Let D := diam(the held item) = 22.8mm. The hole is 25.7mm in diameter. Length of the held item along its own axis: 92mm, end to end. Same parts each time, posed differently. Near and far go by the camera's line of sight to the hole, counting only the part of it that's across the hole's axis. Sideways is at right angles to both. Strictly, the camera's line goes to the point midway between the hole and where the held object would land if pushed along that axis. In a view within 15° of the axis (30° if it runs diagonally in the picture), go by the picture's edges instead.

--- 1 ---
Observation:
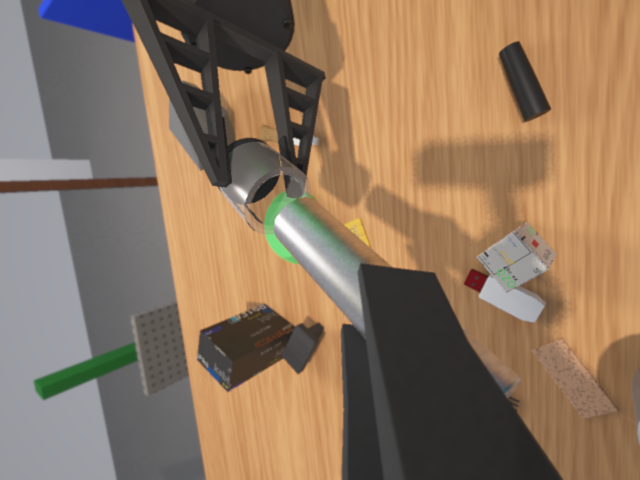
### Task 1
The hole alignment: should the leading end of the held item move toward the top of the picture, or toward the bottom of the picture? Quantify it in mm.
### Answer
0 mm

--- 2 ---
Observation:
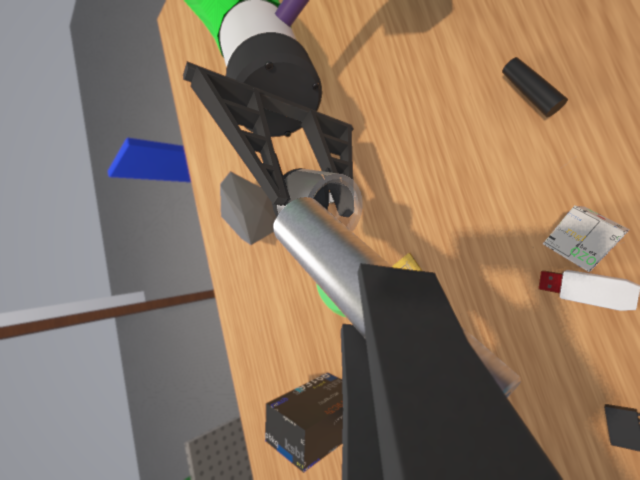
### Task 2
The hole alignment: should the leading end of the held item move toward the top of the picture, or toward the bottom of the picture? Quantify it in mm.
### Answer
Up, 10 mm

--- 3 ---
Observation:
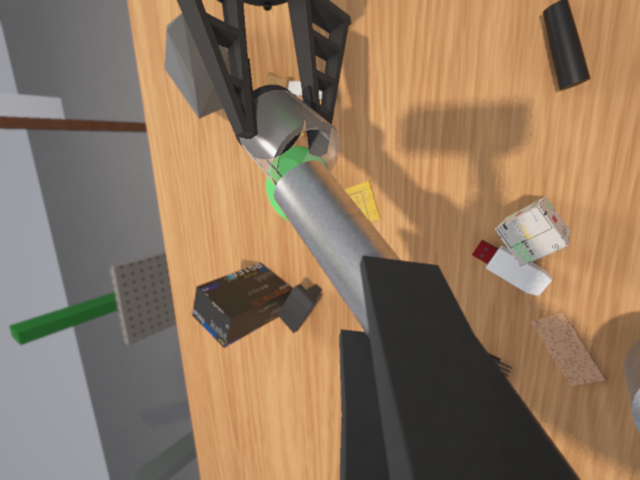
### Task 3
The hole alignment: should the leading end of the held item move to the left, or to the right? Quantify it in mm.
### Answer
Right, 8 mm

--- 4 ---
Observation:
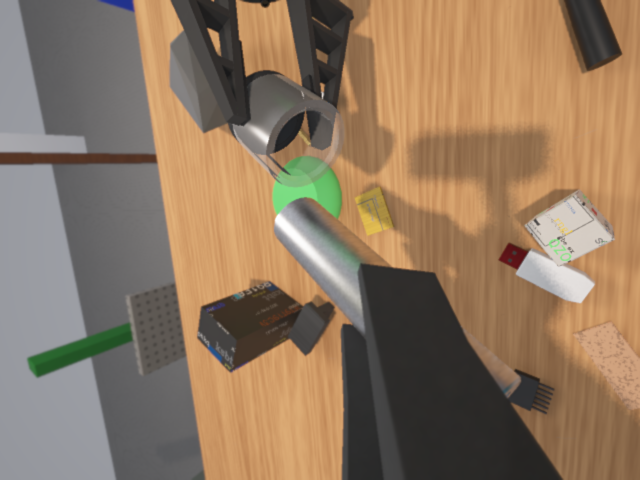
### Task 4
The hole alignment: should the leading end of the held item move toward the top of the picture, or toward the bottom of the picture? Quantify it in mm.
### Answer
Up, 24 mm
